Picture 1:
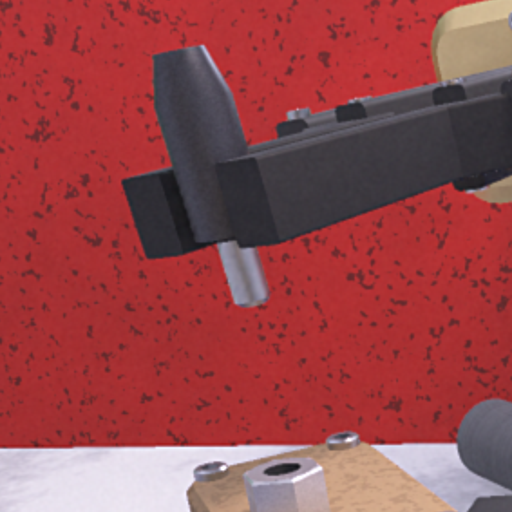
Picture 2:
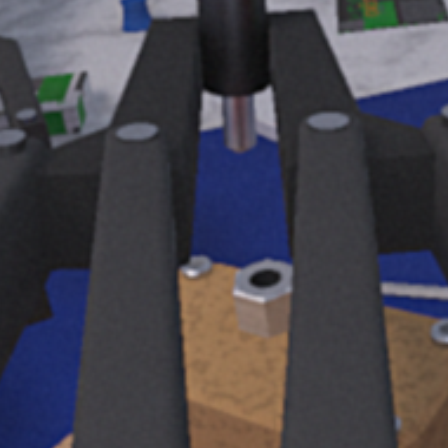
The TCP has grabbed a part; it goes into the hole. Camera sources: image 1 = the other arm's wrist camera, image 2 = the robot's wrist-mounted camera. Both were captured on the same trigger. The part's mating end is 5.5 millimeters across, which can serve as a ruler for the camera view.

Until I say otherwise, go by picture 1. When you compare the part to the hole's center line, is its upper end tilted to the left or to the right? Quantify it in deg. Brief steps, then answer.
Tip at (254, 304)
30 mm back along its center line: (194, 103)
If it were straight, that would be at (215, 100)
The difference has a component of 21.7 px to the left
At about 7.21 px/mm, that's 21.7 / 7.21 = 3.0 mm
Its upper end leans asin(3.0 / 30) = 6° that way, so its tip points to the right
=> 6° left
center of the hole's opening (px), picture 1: (282, 469)
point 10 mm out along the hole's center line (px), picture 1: (270, 410)
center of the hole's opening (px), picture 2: (265, 278)
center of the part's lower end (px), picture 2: (240, 147)
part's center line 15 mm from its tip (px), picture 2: (235, 62)
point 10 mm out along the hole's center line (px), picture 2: (258, 232)
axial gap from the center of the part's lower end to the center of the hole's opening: 27.1 mm
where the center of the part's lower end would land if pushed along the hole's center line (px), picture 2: (261, 279)
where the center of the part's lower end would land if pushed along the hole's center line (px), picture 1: (286, 469)
